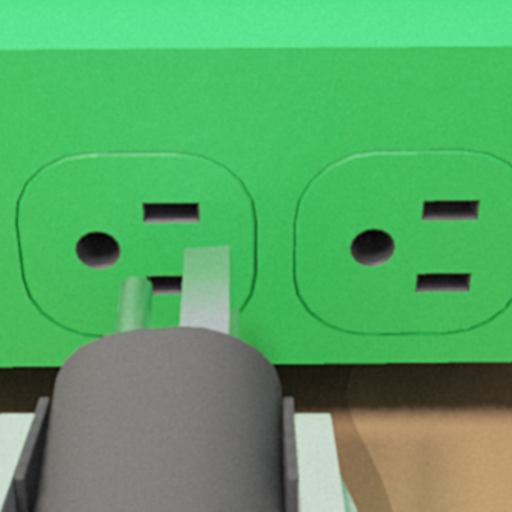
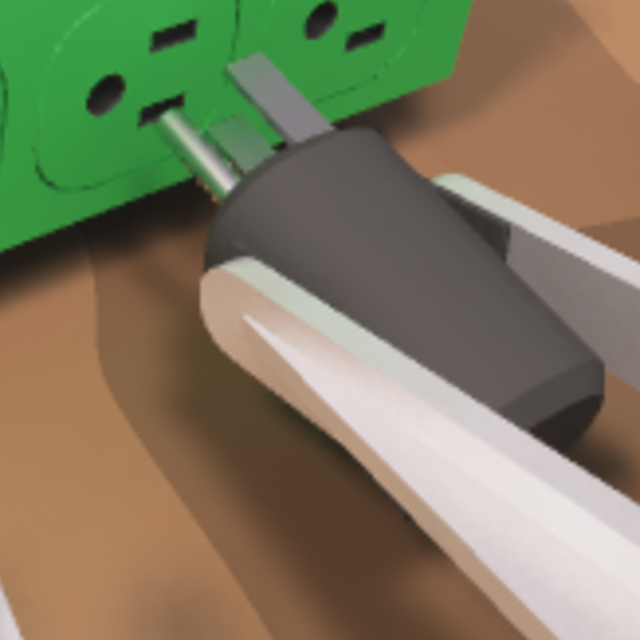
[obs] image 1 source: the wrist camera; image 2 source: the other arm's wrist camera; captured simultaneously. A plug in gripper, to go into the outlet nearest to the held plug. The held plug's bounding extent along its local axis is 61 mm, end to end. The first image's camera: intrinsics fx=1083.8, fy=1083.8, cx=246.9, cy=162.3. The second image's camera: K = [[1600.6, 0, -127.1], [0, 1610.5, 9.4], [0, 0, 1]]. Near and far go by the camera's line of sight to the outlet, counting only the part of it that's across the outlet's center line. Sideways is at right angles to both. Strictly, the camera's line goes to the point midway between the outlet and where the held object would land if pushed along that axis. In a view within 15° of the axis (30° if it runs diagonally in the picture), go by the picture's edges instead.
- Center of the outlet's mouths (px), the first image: (138, 249)
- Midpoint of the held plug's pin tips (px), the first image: (177, 283)
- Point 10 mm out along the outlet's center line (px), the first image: (132, 289)
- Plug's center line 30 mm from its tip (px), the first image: (165, 461)
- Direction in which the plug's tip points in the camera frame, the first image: [0.00, -0.64, 0.77]
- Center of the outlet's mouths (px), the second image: (139, 83)
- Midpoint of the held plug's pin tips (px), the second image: (200, 104)
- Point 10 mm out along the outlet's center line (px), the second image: (186, 121)
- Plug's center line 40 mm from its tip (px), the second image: (396, 321)
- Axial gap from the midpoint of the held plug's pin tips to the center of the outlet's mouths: 6.3 mm
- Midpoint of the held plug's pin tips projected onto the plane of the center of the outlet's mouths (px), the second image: (171, 81)
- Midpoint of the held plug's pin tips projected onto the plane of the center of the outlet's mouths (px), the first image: (179, 258)

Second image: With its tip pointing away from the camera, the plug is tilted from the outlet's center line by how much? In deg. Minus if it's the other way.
-7

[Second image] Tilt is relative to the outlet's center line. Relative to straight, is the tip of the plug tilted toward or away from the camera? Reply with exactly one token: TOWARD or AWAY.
TOWARD

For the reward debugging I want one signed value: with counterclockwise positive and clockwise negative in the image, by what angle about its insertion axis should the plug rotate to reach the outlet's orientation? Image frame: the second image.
-5°

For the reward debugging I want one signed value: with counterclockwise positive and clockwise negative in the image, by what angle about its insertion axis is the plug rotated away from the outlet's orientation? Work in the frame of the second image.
5°

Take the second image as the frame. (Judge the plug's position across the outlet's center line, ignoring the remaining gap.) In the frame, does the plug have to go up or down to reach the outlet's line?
It has to go down in the frame.

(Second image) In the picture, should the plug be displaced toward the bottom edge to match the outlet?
Yes

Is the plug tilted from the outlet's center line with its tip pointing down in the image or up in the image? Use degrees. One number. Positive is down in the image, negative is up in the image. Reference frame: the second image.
-9

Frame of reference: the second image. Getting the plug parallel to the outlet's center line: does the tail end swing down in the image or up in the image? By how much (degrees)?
Up, 9°

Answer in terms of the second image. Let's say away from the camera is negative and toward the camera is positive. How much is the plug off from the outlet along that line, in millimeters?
-5.5 mm

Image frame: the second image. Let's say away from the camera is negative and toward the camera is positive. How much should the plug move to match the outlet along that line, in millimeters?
+5.5 mm

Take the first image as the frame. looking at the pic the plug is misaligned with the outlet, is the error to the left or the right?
to the right

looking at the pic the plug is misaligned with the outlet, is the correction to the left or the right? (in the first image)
to the left
